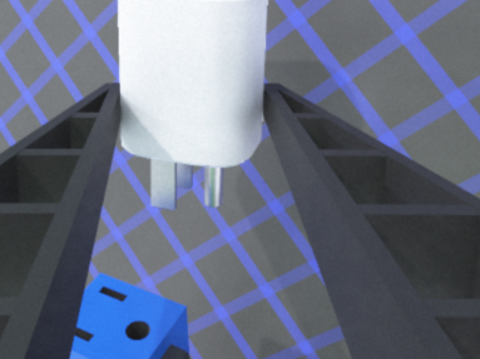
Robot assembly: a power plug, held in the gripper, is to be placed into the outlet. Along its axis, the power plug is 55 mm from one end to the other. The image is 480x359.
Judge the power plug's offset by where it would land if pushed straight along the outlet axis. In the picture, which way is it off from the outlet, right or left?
right

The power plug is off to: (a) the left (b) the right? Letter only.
b

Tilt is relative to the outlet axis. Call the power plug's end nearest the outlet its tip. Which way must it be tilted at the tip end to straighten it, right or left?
right

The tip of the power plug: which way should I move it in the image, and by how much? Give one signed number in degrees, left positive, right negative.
-3.8°

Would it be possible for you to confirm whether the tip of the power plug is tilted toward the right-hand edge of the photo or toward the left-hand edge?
It is tilted toward the left-hand edge.

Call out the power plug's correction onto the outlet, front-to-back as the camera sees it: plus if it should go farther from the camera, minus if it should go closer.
-28.4 mm

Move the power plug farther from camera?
No

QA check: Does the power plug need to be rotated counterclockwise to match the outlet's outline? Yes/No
No

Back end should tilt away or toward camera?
toward

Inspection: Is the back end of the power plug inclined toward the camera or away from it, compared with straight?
The back end is inclined 7.4° away from the camera.

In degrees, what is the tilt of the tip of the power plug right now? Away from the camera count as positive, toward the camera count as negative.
-7.4°
